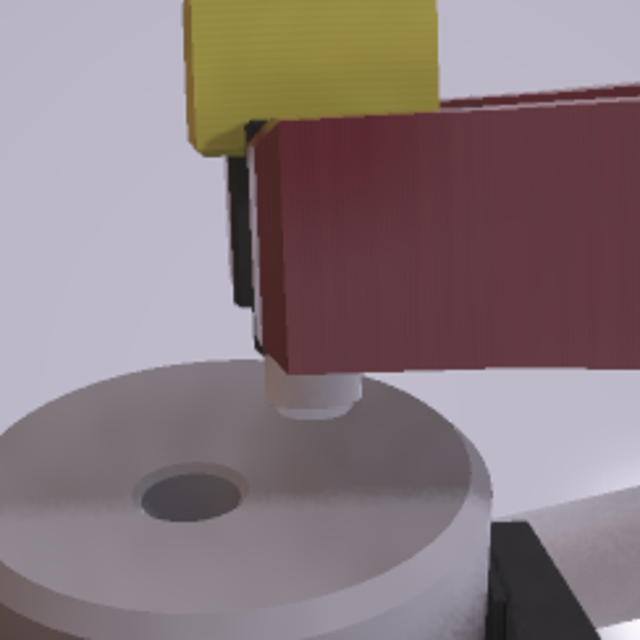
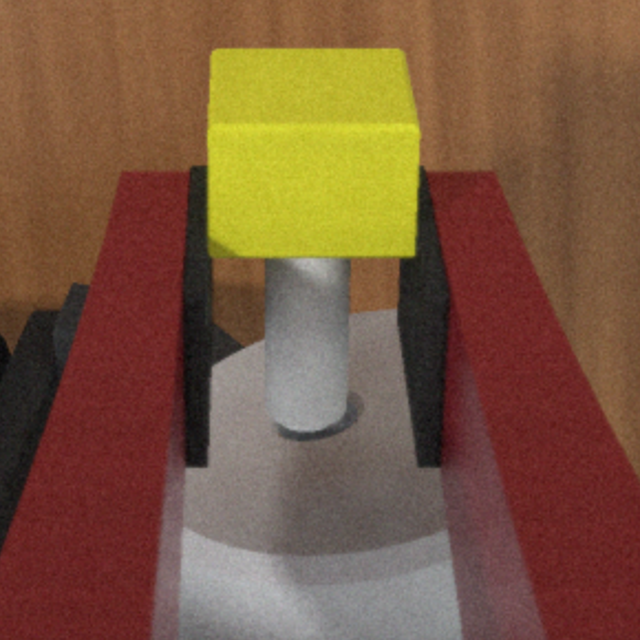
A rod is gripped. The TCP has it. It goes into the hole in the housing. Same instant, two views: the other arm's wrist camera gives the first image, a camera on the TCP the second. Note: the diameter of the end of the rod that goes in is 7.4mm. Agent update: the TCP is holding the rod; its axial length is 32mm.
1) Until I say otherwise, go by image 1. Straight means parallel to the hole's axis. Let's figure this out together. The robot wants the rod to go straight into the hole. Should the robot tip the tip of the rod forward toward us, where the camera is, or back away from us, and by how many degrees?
Back away from us, 11.7 degrees.
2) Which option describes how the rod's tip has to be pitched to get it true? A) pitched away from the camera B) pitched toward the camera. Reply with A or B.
A
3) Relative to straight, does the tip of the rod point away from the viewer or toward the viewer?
toward
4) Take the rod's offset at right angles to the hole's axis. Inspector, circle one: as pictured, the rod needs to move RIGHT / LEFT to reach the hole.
Left
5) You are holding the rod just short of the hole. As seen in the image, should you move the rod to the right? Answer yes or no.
No
